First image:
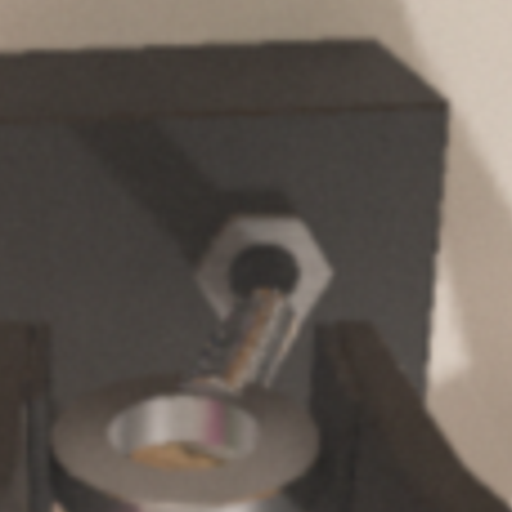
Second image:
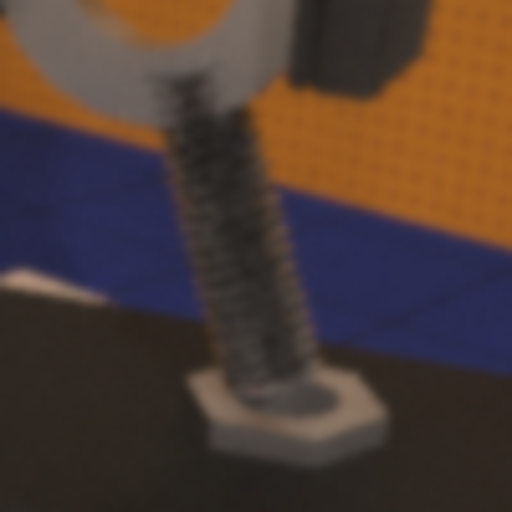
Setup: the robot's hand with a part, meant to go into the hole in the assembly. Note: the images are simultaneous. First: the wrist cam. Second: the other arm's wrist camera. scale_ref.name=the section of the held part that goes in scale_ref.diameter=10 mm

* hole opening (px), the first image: (264, 275)
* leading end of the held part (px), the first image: (264, 318)
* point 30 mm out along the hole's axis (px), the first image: (297, 371)
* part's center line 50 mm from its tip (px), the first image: (160, 494)
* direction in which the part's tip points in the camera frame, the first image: [0.35, -0.33, 0.88]
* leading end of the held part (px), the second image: (273, 381)
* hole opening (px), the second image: (286, 396)
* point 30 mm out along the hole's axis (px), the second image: (318, 95)
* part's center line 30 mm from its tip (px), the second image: (193, 71)
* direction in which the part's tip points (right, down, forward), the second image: [0.24, 0.95, 0.18]
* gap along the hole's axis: 3.5 mm
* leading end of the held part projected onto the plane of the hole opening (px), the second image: (270, 415)
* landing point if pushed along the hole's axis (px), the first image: (261, 308)
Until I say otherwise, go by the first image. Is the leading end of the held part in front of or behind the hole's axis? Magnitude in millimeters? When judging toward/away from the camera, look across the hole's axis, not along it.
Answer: behind, 5.0 mm
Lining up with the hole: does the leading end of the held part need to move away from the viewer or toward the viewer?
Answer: toward
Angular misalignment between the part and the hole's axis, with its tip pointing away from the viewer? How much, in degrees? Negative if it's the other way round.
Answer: 9
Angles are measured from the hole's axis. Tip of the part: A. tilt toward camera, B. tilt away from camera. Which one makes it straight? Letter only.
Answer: A
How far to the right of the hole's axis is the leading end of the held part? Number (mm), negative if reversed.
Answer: -1.9
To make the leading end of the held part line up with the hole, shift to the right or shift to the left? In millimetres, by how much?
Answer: right, 1.9 mm
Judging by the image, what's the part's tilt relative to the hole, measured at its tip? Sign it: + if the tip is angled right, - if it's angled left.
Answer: 19°
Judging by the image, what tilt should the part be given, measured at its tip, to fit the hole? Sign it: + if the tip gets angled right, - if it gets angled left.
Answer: -19°
